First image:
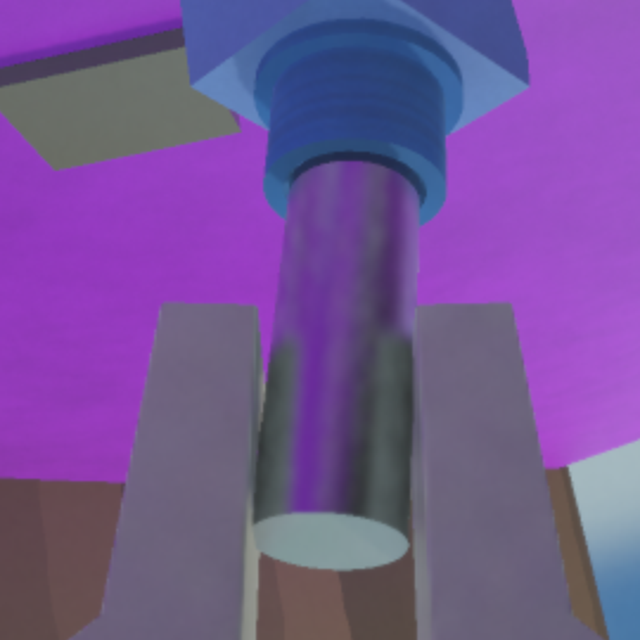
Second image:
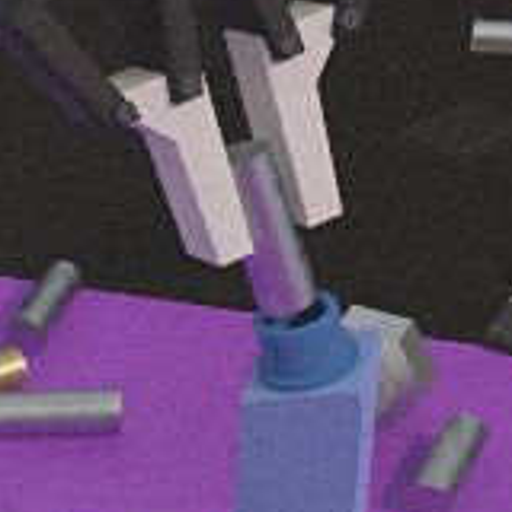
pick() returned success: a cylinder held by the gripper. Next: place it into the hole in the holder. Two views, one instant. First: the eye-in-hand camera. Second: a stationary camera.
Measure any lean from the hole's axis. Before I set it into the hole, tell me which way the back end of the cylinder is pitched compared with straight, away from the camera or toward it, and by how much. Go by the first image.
Toward the camera by 4°
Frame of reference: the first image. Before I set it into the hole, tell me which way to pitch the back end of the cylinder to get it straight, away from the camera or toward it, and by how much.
Away from the camera by 4°
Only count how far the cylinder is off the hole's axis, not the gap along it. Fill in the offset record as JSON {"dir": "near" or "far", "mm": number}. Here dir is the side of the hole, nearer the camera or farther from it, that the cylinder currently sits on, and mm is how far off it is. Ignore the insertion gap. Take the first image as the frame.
{"dir": "near", "mm": 1.4}
